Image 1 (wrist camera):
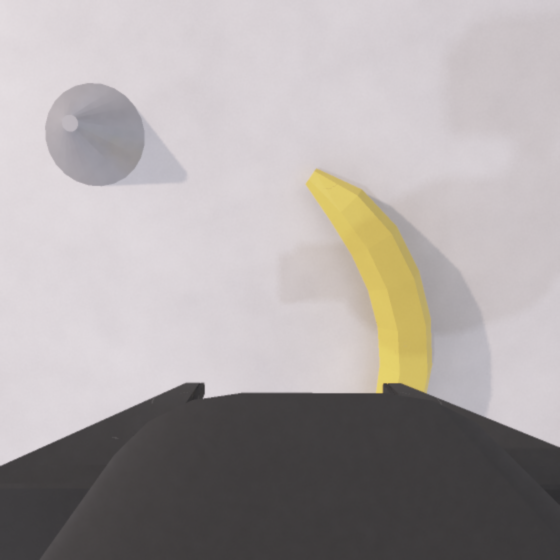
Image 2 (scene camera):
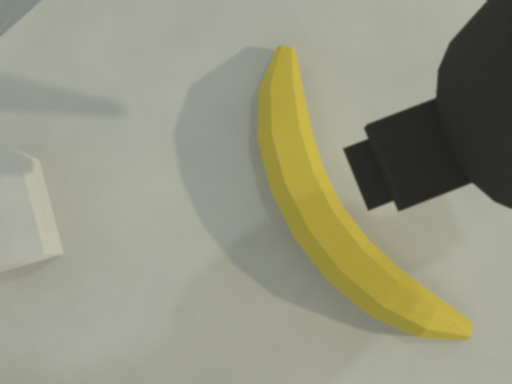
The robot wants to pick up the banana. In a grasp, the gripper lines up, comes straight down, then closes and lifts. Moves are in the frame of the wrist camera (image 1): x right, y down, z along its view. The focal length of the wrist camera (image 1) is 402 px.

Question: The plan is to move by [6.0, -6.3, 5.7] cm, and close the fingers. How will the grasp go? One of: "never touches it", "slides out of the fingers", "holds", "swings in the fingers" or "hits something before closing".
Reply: hits something before closing

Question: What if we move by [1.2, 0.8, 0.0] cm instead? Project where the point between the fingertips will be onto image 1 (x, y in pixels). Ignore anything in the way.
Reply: [331, 414]

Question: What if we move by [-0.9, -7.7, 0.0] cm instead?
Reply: [266, 149]

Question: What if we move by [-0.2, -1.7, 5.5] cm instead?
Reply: [284, 319]

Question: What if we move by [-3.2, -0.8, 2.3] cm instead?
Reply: [206, 349]

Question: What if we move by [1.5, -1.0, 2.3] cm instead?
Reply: [330, 345]

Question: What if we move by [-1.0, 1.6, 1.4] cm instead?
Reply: [264, 421]

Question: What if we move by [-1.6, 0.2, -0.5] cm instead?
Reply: [242, 400]
